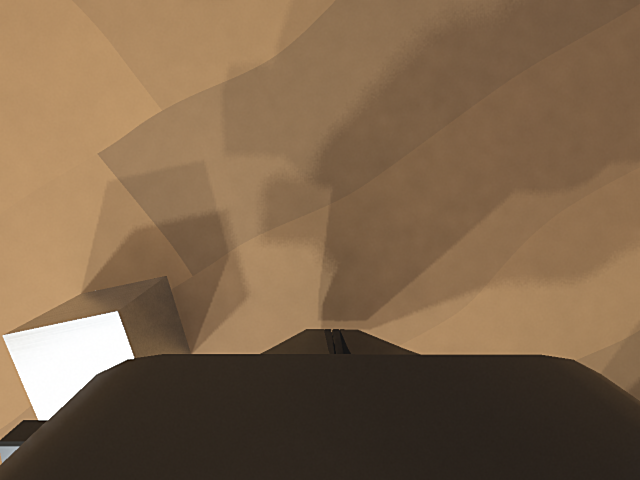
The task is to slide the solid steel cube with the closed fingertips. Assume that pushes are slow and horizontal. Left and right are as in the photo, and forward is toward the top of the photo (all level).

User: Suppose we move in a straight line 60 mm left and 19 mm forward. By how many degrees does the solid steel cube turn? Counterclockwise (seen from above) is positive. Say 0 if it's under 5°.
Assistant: 29

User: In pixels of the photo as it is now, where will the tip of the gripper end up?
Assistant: (132, 284)

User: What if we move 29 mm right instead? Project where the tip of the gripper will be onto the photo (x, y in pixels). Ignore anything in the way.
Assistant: (421, 339)

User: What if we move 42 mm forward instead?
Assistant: (332, 207)

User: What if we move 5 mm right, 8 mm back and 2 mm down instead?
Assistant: (347, 359)
